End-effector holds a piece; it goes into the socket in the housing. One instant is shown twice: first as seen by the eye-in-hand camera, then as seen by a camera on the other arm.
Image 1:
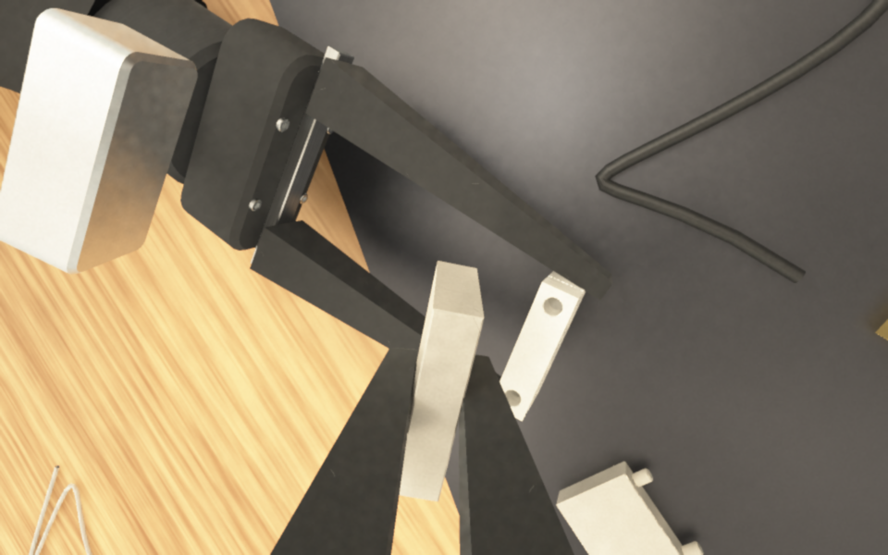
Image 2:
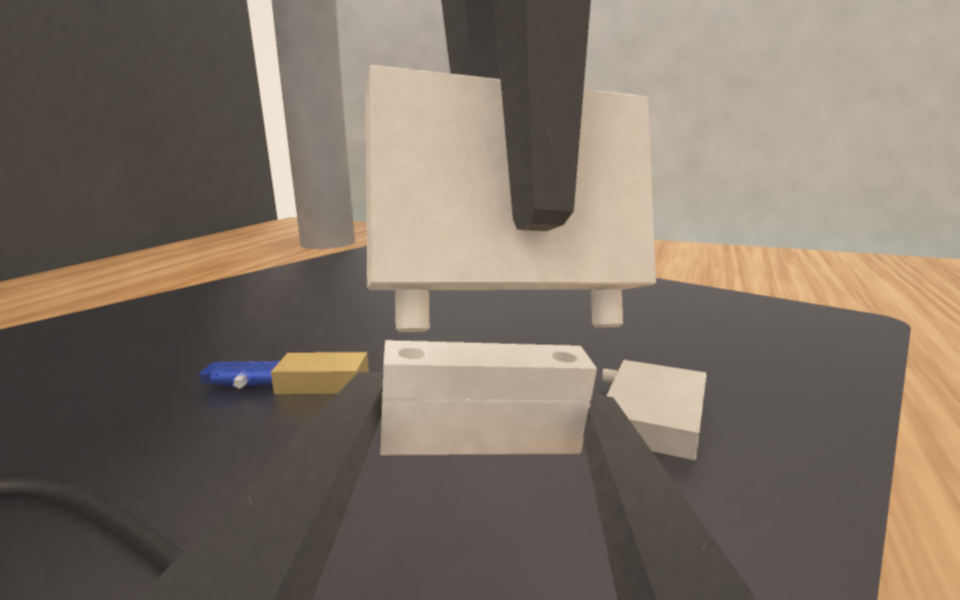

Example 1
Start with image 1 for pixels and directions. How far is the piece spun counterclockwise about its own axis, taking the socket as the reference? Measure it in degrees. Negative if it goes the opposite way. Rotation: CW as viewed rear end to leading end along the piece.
+7
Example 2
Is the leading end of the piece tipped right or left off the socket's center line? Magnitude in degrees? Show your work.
Leading end at (440, 332)
30 mm back along its center line: (437, 384)
If it were straight, that would be at (390, 370)
The difference has a component of 42.9 px right
At about 3.57 px/mm, that's 42.9 / 3.57 = 12.0 mm
Its rear end leans asin(12.0 / 30) = 24° that way, so its leading end points left
Final answer: left, 24°
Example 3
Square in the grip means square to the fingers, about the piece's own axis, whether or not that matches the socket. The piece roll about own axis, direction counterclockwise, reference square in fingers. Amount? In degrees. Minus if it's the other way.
-6
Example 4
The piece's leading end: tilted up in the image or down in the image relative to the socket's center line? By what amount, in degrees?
up, 5°
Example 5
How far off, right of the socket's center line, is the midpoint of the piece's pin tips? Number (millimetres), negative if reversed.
-24.4
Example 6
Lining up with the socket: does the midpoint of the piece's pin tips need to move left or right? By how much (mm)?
right, 24.4 mm
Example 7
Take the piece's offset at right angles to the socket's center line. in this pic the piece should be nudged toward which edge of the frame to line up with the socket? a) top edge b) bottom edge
b
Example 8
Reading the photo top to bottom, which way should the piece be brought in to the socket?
Toward the bottom
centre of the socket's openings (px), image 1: (531, 354)
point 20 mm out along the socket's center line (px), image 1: (513, 379)
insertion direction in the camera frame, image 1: [0.41, -0.22, 0.89]
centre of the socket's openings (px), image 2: (489, 354)
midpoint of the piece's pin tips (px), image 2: (515, 329)
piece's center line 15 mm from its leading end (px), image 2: (513, 244)
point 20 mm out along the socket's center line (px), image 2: (498, 272)
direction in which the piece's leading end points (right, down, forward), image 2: [0.02, 1.00, -0.06]
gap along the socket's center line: 17.8 mm
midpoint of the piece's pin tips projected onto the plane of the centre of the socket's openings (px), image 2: (504, 416)
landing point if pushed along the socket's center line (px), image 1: (462, 315)
